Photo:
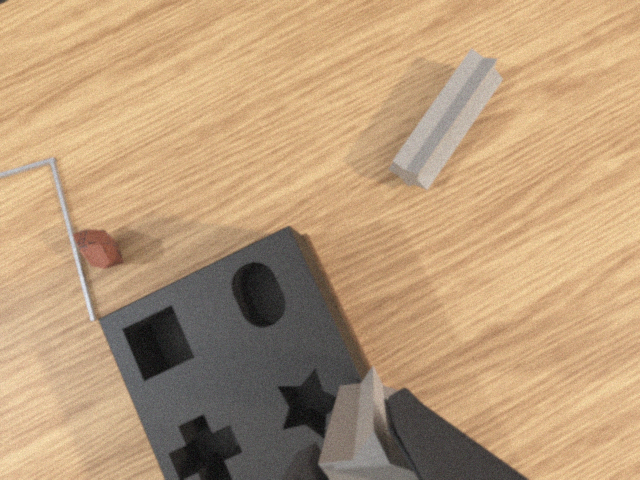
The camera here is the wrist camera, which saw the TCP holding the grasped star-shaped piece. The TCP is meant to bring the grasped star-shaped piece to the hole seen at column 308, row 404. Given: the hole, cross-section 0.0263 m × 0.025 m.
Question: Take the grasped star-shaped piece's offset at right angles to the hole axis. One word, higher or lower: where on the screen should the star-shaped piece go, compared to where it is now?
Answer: lower
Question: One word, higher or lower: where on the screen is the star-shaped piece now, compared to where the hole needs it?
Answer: higher
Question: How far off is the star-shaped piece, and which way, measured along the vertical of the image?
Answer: 4.2 mm toward the top
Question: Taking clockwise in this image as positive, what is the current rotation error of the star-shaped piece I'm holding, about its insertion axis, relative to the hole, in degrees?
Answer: -7°
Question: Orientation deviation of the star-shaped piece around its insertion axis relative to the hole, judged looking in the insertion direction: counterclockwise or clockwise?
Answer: counterclockwise
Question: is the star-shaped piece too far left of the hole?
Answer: no
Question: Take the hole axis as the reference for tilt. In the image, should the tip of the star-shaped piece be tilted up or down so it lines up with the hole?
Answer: down
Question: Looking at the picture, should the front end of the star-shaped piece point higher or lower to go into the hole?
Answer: lower
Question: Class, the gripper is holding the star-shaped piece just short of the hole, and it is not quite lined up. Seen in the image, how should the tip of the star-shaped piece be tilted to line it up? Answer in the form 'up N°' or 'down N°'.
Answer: down 2°
